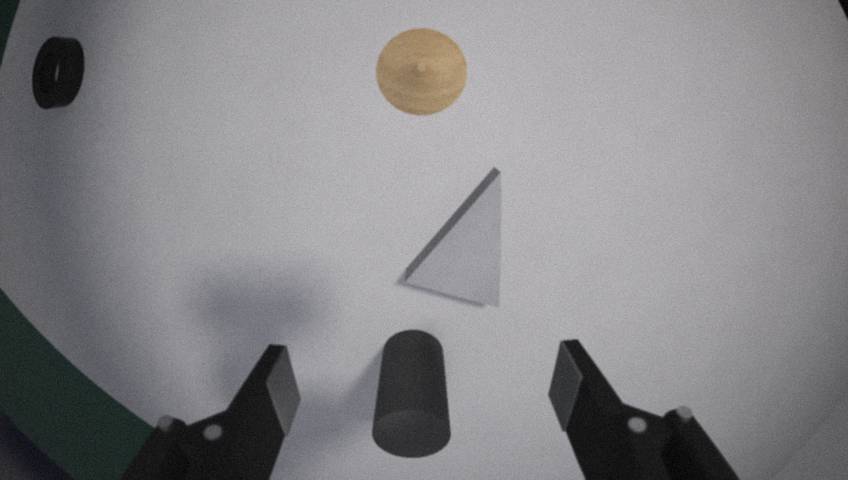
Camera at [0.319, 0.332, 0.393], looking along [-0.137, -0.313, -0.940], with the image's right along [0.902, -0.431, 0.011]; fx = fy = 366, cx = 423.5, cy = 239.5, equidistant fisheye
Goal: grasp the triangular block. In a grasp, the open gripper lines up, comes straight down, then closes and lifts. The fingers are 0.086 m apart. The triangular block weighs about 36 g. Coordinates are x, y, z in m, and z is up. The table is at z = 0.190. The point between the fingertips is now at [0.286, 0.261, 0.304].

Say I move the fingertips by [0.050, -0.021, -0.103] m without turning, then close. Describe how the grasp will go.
A finger hits the triangular block on the way in.

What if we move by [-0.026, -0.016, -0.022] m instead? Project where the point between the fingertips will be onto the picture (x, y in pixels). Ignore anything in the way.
[382, 388]

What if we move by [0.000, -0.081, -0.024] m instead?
[494, 450]
